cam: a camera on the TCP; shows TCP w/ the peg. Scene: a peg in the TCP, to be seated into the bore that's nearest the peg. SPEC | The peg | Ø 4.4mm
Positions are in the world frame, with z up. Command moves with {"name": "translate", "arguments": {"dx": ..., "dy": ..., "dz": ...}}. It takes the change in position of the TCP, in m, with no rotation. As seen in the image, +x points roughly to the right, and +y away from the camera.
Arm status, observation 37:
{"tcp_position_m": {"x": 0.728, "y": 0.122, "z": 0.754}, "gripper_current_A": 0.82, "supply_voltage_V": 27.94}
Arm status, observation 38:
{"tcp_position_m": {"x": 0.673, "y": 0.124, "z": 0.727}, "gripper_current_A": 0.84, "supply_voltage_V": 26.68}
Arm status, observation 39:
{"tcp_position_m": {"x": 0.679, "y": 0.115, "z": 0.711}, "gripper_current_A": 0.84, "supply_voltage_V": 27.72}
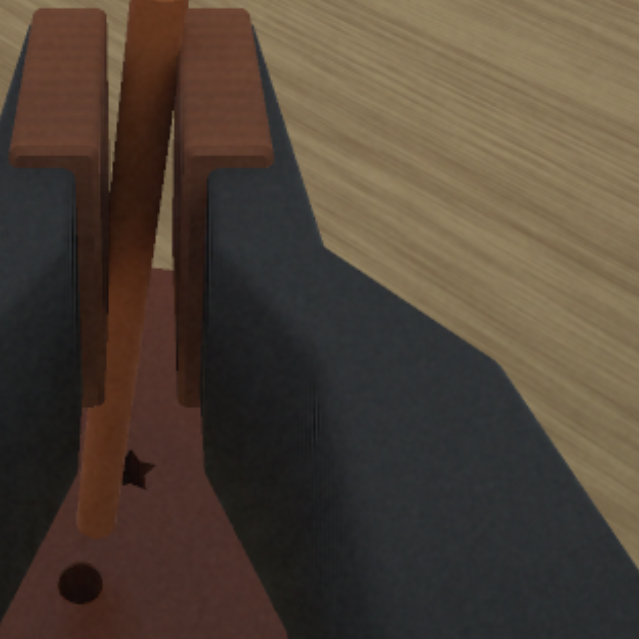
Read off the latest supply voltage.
27.72 V
